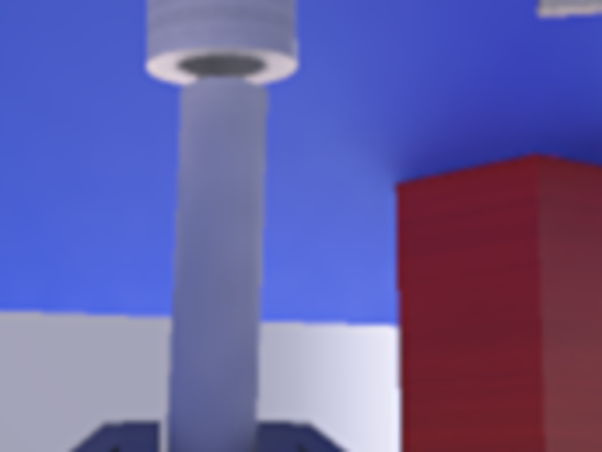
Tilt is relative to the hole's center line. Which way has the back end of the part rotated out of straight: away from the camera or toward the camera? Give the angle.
Toward the camera, 5°
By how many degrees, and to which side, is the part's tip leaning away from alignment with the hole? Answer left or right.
2 degrees, right
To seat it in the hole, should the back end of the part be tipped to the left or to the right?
right
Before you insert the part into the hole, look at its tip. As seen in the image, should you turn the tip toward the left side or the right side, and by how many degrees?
The left side, 2 degrees
